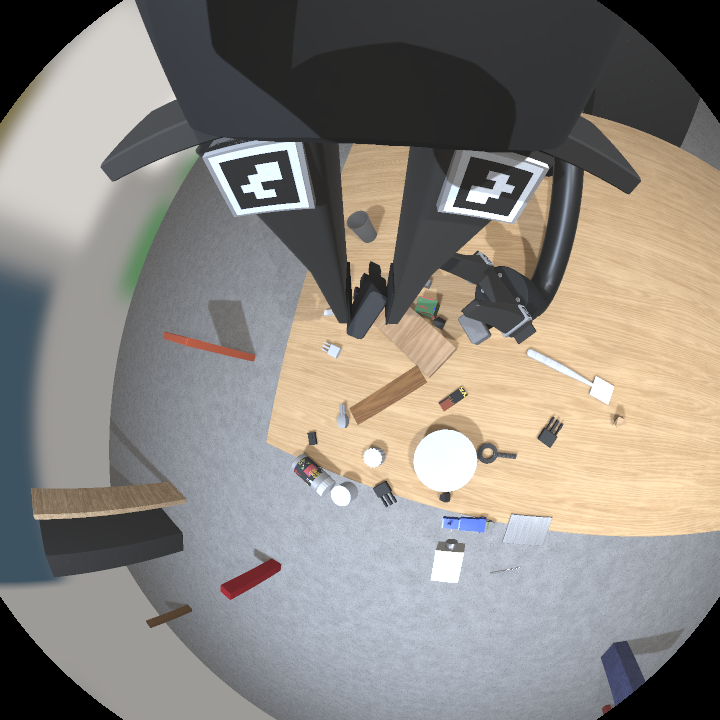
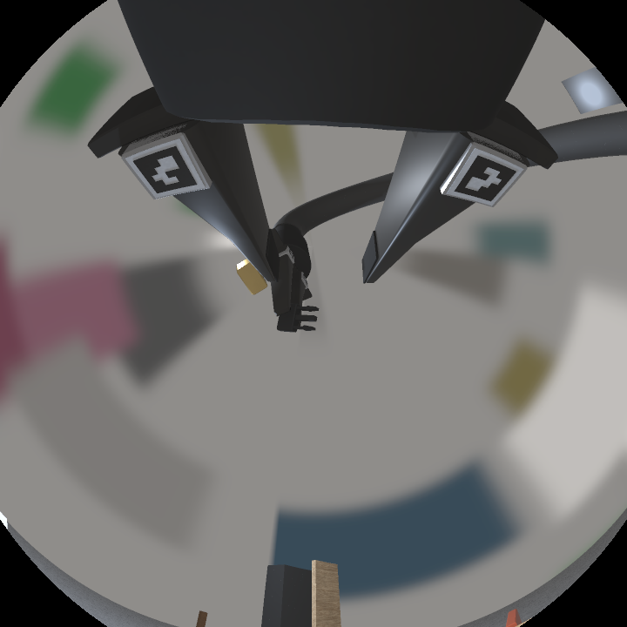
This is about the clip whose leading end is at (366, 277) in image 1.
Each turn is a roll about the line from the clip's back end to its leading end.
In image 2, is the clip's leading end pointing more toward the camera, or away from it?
Toward
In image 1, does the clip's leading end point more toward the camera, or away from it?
Away
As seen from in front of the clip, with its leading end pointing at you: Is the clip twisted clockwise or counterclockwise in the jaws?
Counterclockwise
